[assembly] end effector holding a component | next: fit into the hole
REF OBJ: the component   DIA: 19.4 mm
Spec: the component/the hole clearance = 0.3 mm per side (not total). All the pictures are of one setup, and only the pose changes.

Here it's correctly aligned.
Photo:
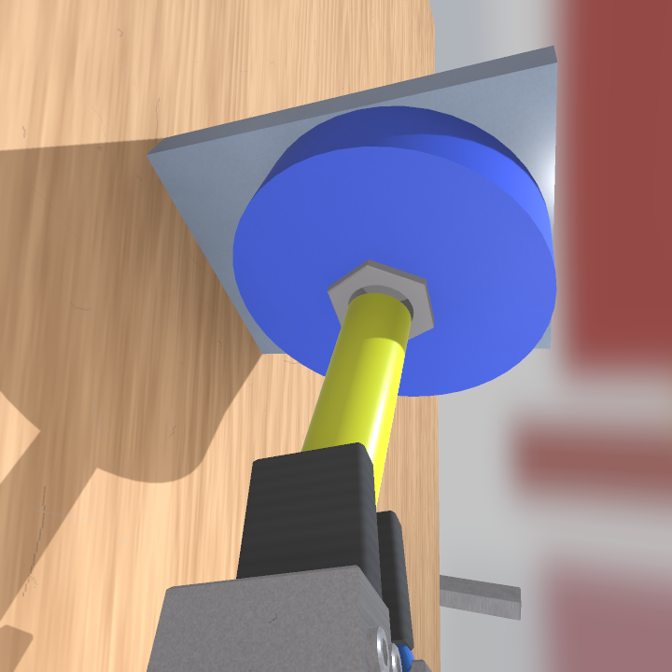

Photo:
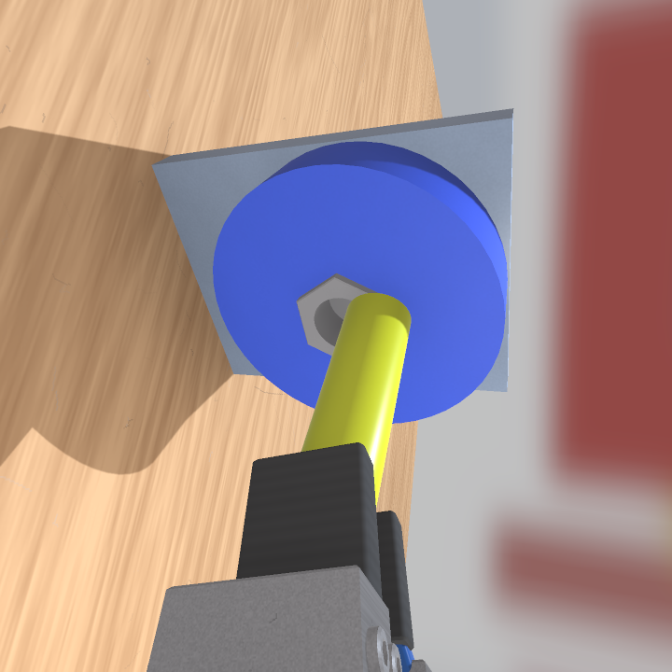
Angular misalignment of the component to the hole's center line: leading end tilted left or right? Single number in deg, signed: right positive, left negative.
-7
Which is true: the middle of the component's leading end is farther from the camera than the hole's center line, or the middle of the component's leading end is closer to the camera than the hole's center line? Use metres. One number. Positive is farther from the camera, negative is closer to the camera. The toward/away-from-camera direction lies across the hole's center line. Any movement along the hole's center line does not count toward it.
-0.0111
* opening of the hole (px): (343, 325)
